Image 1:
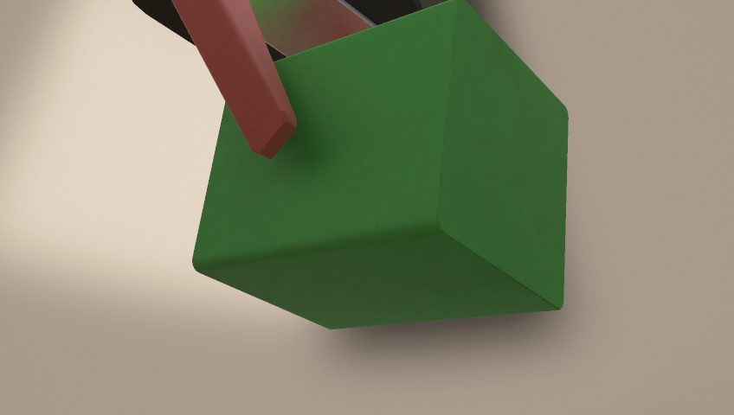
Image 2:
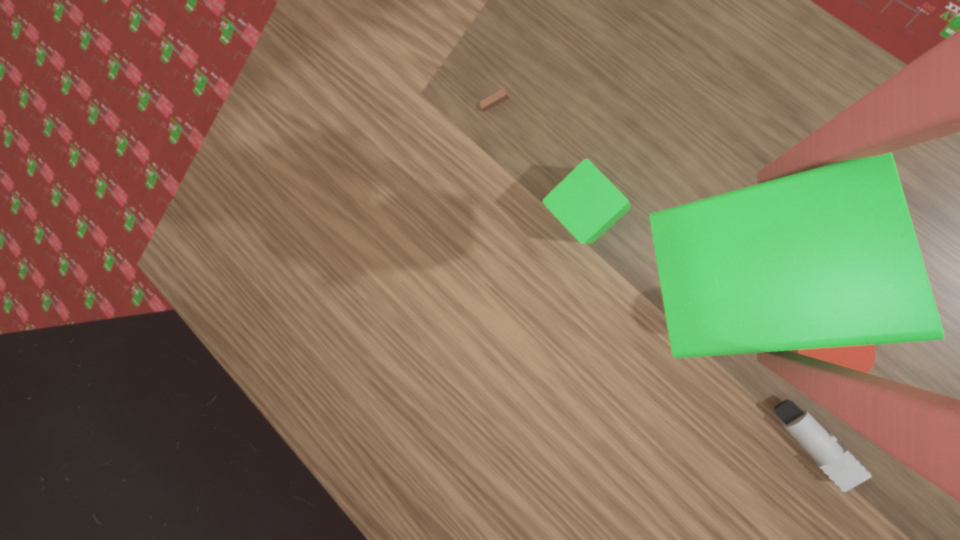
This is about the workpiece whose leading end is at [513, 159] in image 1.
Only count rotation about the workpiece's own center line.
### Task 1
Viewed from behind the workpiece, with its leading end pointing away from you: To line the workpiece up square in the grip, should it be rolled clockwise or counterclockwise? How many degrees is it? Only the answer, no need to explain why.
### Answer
Counterclockwise, 6 degrees
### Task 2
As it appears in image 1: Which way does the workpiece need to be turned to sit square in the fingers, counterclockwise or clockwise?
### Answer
Clockwise
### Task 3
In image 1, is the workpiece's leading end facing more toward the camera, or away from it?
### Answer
Toward
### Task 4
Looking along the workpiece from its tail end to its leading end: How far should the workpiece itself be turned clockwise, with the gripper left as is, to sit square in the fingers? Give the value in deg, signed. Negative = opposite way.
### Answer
-6
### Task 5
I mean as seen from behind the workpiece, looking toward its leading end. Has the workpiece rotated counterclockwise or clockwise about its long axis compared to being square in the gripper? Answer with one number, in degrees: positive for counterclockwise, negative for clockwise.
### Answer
-6
